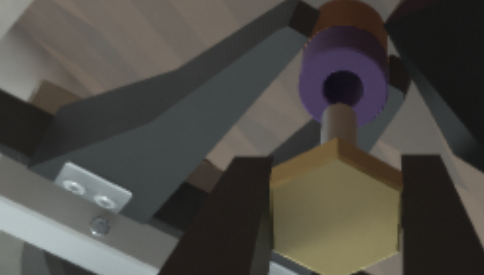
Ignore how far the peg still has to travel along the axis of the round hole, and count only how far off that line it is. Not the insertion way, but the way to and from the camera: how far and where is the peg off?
3.1 mm too close to the camera

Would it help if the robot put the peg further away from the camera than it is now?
Yes

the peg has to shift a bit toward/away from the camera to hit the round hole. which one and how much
away, 3.1 mm
